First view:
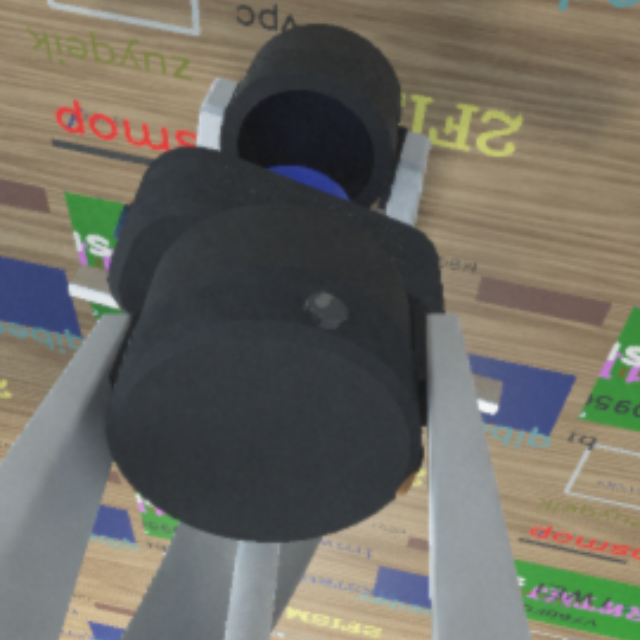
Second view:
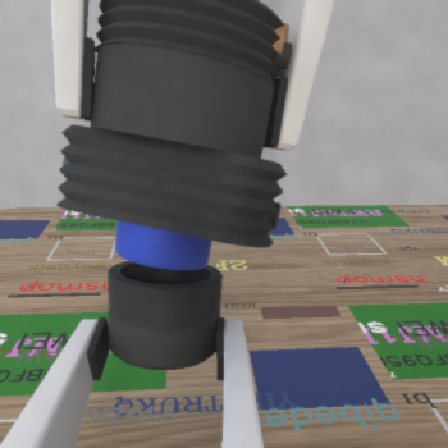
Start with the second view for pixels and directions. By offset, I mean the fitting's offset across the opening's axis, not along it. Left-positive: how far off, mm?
1 mm
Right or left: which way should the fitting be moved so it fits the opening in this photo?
right
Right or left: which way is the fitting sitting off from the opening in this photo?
left
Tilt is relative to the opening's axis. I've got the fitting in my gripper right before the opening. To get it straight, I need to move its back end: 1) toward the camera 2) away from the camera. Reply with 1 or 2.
1
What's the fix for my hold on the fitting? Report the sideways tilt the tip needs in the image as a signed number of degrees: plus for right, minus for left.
7°
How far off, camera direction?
11 mm too close to the camera.
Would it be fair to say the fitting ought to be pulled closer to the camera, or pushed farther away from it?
pushed
